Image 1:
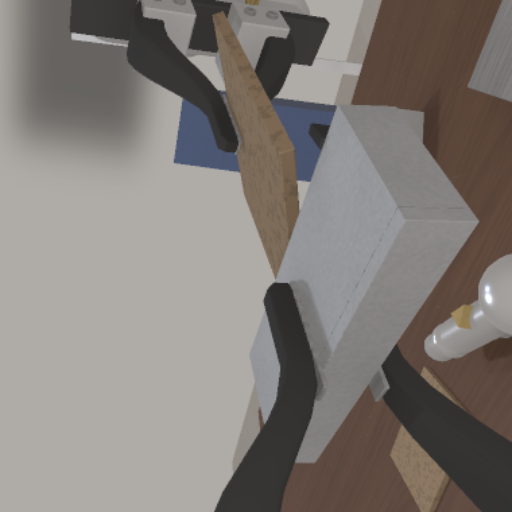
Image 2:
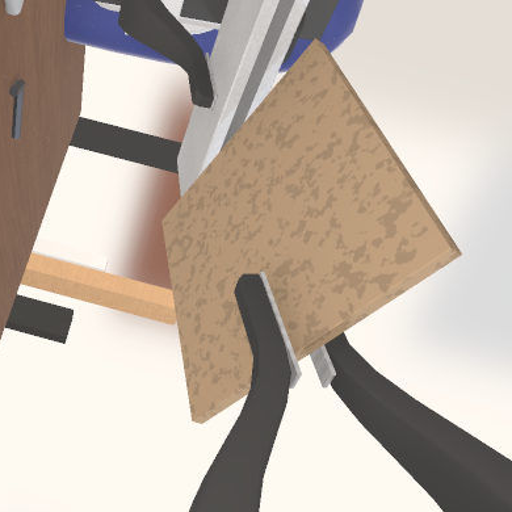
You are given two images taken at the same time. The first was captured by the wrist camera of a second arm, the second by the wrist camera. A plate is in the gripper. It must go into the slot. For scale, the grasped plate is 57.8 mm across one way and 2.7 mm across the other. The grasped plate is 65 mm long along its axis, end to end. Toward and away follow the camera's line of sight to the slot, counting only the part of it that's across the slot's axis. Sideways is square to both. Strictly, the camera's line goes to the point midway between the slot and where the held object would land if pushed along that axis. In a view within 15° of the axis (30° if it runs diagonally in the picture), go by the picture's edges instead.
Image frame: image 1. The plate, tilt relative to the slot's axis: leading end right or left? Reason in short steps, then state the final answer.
Leading end at (297, 264)
50 mm back along its center line: (245, 141)
If it were straight, that would be at (256, 142)
The difference has a component of 9.4 px left
At about 3.8 px/mm, that's 9.4 / 3.8 = 2.5 mm
Its rear end leans asin(2.5 / 50) = 3° that way, so its leading end points right
Final answer: Right

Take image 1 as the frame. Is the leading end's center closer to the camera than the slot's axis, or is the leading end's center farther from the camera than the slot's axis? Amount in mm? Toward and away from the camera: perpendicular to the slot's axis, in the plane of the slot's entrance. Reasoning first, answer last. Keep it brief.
Image 1: leading end at (297, 264), slot at (305, 256)
Image 2: leading end at (230, 145), slot at (237, 121)
Let g be the gap along the axis, d the offset away from image 1's camera, and s the offset to the right in image 1
s ≈ -2.1 mm
In image 1 it looks -1.0 mm out along the axis: 0.71 g - 0.7 d - 0.01 s = -1.0
In image 2 it looks 4.8 mm out along the axis: 0.54 g + 0.39 d - 0.75 s = 4.8
Solving: g = 2.8 mm, d = 4.3 mm
Final answer: 4.3 mm farther

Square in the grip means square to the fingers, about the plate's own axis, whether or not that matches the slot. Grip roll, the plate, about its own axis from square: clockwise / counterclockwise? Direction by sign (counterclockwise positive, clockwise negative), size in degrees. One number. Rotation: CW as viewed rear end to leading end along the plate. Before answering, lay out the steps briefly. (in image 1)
Across its leading end, its midline runs from (291, 266) to (303, 263)
Square in the fingers, that would run from (291, 264) to (303, 265)
So it's rolled about 27° clockwise
Final answer: -27

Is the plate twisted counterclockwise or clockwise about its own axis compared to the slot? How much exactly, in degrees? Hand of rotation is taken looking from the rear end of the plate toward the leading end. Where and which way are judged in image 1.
20° clockwise

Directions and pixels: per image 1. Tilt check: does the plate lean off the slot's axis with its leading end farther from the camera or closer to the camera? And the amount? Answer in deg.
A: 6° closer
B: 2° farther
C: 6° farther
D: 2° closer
B

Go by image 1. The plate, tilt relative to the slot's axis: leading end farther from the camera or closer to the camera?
Farther
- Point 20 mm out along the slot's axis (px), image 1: (284, 198)
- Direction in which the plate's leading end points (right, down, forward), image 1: [0.08, 0.76, -0.65]
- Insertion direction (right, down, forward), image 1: [0.02, 0.75, -0.66]
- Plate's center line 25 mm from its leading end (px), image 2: (251, 209)
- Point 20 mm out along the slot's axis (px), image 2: (249, 169)
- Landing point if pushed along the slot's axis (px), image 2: (229, 138)
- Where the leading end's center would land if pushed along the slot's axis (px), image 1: (300, 274)
